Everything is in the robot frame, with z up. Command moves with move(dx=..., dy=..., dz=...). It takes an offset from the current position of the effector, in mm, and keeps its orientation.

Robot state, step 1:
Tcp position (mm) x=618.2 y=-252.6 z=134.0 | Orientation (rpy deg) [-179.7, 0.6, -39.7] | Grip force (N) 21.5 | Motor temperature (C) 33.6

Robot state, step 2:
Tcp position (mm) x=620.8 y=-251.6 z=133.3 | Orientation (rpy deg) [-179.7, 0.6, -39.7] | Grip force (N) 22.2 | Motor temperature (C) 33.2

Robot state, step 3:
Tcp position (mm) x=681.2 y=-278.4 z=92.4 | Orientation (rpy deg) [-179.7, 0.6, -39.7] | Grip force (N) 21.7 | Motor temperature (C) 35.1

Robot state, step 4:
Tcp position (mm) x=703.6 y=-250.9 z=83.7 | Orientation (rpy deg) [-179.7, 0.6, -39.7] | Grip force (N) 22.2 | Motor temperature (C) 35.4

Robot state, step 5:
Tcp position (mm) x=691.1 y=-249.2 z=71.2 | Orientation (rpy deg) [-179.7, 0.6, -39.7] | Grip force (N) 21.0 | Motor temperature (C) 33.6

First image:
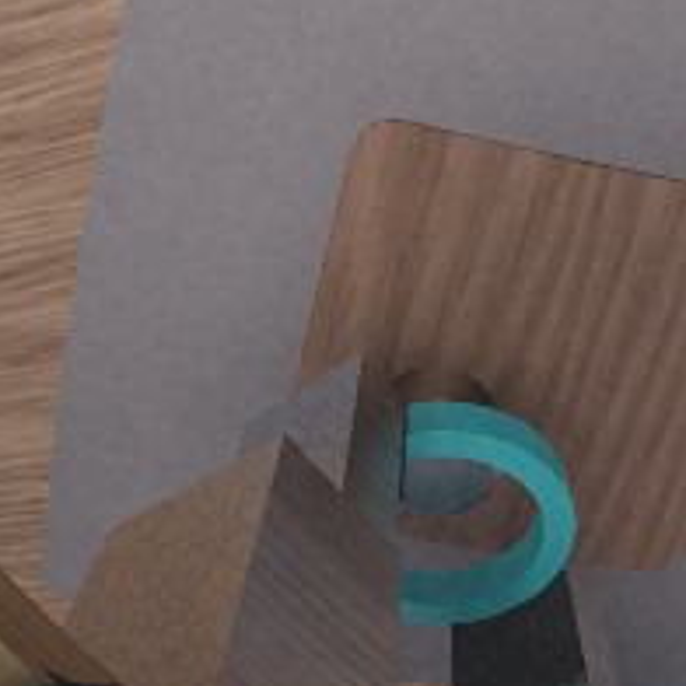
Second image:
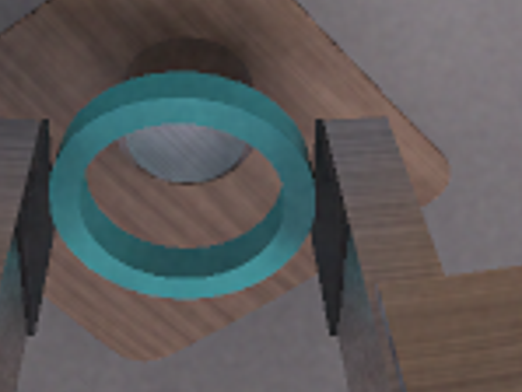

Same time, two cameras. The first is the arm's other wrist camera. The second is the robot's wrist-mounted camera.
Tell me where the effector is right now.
x=691.1 y=-249.2 z=71.2
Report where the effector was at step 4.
x=703.6 y=-250.9 z=83.7
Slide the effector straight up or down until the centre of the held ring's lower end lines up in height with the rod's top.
move(dx=0.0, dy=0.0, dz=-10.4)
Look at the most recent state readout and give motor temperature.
33.6 C
